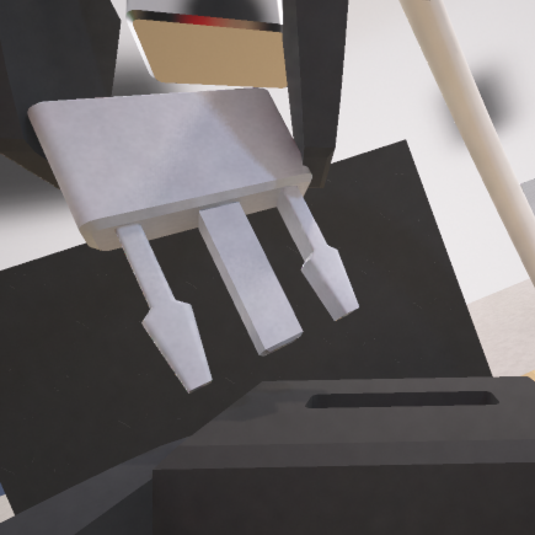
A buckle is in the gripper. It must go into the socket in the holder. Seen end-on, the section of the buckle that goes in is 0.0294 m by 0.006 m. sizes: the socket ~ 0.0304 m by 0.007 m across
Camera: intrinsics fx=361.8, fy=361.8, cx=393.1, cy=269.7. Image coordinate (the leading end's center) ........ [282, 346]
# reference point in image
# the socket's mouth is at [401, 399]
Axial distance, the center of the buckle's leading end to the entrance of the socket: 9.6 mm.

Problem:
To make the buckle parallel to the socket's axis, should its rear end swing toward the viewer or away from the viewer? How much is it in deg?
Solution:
toward, 8°

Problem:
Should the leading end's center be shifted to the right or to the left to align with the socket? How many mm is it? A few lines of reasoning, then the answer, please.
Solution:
Leading end at [282, 346], socket at [401, 399]
Gap along the axis ≈ 9.6 mm
Pushed straight in, it lands at [282, 410]
Its miss has a component of 119.3 px to the left
Scale that way ≈ 6.47 px/mm
Offset = 119.3 / 6.47 = 18.4 mm
Answer: right, 18.4 mm

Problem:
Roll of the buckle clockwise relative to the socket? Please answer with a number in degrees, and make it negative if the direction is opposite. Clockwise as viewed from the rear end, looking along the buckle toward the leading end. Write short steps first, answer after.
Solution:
Across its leading end, its midline runs from [188, 392] to [353, 310]
Matched to the socket, that would run from [203, 388] to [359, 305]
So it's rolled about 32° anticlockwise
Answer: -32

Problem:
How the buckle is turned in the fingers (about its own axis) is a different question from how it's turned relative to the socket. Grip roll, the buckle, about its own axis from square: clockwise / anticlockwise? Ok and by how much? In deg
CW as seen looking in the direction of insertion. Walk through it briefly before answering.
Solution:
Across its leading end, its midline runs from [188, 392] to [353, 310]
Square in the fingers, that would run from [191, 392] to [358, 307]
So it's rolled about 13° anticlockwise
Answer: anticlockwise, 13°

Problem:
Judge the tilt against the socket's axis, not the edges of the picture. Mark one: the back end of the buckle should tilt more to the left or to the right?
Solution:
right

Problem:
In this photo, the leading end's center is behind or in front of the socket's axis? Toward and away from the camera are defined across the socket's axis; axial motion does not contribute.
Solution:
in front

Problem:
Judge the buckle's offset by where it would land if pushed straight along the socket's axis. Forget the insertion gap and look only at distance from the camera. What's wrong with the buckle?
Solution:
Too close to the camera.

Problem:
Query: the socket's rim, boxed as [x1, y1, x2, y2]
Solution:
[302, 390, 502, 408]

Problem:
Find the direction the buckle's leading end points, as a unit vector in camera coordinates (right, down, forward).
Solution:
[0.47, 0.88, -0.09]

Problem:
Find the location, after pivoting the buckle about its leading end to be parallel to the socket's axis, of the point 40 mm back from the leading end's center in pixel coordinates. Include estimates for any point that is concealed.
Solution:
[279, 86]
